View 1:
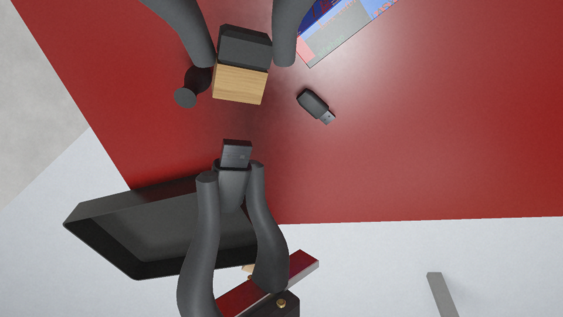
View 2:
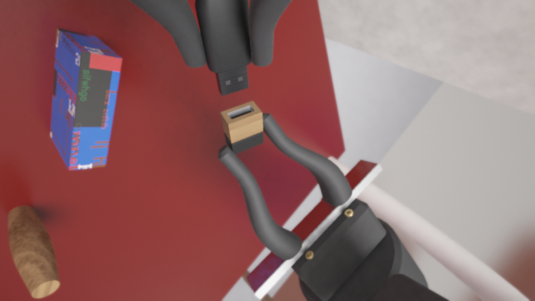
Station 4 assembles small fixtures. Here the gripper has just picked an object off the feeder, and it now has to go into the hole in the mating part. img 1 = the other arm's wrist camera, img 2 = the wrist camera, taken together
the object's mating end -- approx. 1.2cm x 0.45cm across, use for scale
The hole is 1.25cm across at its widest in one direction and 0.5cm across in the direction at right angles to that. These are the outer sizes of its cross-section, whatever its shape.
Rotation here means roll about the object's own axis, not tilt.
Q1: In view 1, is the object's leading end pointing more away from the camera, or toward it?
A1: Toward
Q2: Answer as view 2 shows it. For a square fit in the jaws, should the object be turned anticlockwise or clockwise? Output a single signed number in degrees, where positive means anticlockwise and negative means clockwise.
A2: -25
